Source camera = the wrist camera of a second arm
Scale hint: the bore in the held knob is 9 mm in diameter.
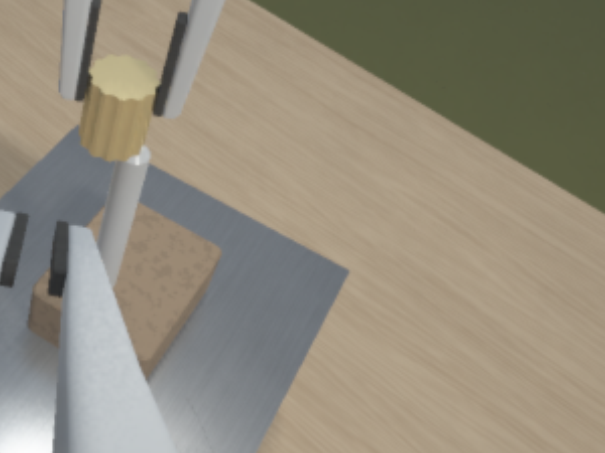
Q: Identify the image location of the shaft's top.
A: [135, 147]
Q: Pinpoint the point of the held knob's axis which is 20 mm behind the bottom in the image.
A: [123, 80]
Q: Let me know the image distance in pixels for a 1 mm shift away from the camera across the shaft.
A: 2.6
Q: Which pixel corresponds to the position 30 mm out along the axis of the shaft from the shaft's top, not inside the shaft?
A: [158, 57]
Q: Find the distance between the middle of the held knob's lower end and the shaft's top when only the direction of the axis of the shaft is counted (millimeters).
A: 0.1 mm
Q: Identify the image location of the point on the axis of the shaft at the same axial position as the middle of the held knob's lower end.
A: [135, 147]
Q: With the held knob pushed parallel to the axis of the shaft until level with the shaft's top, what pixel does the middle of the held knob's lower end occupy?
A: [111, 138]
